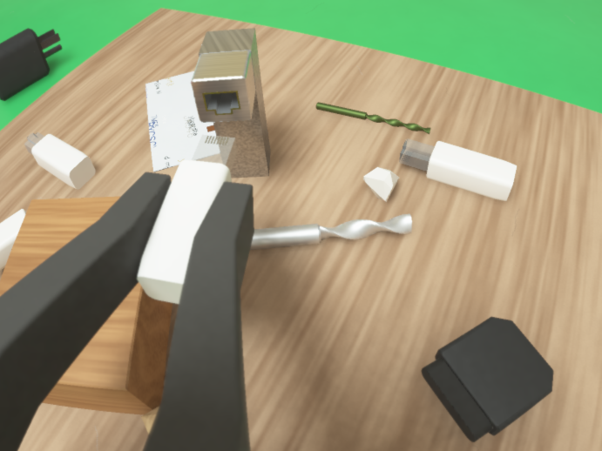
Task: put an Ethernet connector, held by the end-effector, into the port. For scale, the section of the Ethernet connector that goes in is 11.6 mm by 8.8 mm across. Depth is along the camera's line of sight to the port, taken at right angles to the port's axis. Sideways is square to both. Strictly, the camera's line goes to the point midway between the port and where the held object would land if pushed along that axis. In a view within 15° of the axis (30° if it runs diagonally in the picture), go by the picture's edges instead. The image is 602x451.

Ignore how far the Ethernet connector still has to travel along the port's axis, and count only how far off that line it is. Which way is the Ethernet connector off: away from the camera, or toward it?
toward
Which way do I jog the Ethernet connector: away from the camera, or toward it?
away
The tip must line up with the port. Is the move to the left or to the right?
left
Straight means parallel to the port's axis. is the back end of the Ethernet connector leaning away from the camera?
yes
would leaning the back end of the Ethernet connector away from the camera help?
no
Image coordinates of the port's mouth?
[221, 101]
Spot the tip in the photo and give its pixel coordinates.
[220, 142]
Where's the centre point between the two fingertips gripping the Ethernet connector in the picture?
[198, 203]
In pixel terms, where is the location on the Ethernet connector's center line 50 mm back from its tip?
[173, 273]
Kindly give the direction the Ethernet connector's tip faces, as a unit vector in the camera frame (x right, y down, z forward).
[0.05, -0.73, 0.68]
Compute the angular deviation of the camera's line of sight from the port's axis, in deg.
38°
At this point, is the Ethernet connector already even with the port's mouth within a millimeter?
no
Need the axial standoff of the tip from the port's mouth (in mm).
23.6 mm
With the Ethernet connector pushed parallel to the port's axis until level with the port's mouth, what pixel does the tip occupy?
[228, 100]
